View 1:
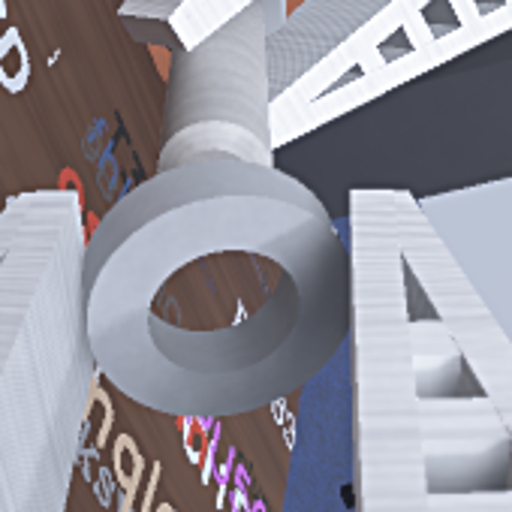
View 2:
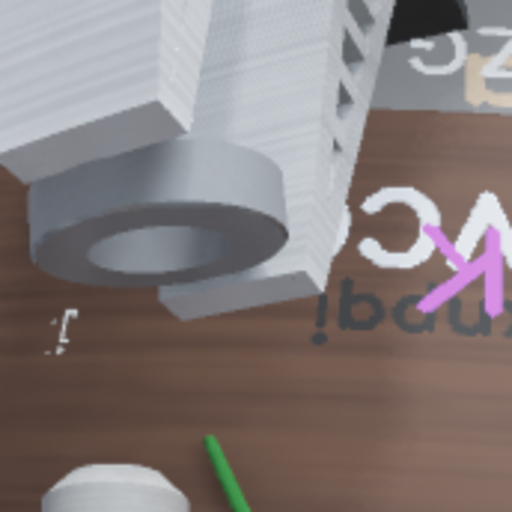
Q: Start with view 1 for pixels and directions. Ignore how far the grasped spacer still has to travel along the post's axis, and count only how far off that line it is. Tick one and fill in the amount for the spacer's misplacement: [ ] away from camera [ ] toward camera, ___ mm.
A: Toward camera, 3 mm

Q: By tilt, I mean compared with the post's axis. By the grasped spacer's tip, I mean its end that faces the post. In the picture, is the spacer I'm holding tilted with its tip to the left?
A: Yes

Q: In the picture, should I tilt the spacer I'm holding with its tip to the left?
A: No

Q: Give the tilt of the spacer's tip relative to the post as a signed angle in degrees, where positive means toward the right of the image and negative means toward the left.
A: -12°
